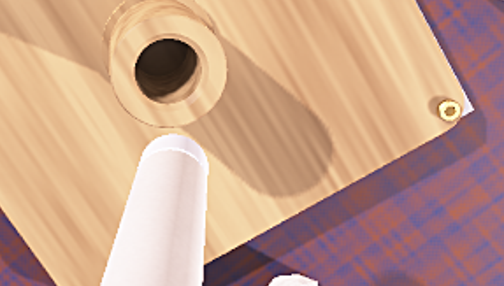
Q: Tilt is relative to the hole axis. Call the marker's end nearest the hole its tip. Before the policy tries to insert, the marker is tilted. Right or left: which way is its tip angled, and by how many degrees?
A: Right, 8 degrees
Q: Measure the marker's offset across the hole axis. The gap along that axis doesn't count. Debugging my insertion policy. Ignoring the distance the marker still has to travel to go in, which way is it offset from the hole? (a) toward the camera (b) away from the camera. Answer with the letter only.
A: b
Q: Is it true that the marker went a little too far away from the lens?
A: Yes
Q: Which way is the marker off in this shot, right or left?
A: It's off to the left.
